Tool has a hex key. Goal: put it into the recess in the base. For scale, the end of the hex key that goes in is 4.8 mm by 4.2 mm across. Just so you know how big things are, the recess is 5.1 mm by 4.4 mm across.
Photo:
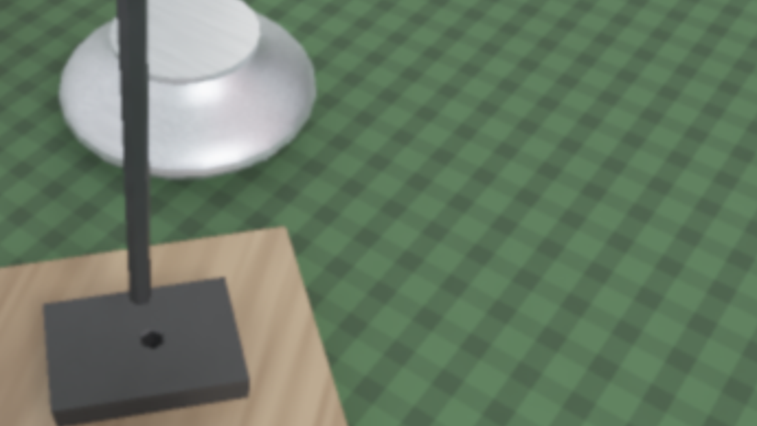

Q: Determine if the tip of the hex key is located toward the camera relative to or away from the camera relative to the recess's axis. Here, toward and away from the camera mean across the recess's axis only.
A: Away
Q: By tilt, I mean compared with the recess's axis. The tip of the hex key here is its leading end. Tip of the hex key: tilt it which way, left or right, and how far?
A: 5° to the right
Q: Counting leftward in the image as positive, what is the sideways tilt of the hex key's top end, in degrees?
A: -5°
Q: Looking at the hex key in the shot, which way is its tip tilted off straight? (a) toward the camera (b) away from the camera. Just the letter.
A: a
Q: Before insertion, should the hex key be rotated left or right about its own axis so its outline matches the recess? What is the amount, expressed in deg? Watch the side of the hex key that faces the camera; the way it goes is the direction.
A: Hard to tell from this view: probably between 7 degrees right and 37 degrees right. A closer look or another angle would help.
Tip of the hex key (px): [140, 298]
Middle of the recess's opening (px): [152, 338]
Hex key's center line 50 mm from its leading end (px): [134, 73]
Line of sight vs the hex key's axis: 45 degrees
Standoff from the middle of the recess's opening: 11.5 mm
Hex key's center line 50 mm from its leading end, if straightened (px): [109, 98]
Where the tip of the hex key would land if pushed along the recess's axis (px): [145, 330]
